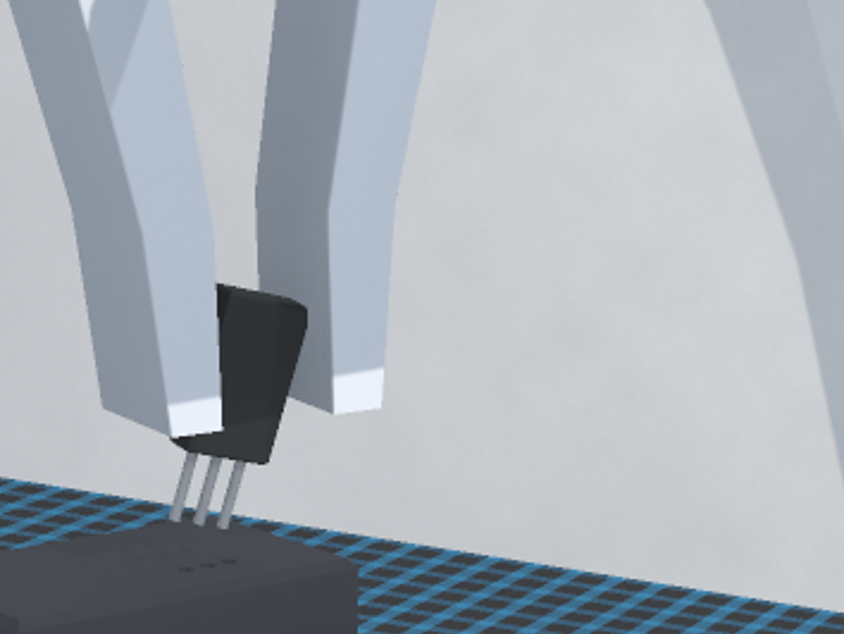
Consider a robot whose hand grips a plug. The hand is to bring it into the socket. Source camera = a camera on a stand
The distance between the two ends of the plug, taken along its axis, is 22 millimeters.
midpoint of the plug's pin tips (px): [198, 523]
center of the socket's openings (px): [207, 565]
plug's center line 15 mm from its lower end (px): [241, 369]
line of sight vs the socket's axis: 75 degrees
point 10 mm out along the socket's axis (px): [209, 460]
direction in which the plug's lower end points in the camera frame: [-0.32, 0.92, 0.21]
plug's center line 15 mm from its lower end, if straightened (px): [200, 364]
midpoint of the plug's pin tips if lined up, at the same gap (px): [208, 515]
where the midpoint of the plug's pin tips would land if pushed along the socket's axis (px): [197, 573]

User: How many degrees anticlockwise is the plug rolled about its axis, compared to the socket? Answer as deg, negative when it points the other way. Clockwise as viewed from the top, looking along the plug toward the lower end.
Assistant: -12

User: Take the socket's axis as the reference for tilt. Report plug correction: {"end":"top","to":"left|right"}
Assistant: {"end":"top","to":"left"}

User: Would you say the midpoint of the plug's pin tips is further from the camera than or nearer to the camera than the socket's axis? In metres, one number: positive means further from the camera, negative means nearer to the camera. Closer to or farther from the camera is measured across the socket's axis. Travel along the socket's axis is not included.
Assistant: -0.0031

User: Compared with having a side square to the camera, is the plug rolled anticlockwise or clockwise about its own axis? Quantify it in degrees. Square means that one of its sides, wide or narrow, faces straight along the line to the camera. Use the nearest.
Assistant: 32 degrees anticlockwise

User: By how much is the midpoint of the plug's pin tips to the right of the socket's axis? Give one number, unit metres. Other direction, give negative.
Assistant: -0.0009

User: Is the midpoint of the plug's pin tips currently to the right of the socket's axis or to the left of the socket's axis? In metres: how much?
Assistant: 0.0009 m left
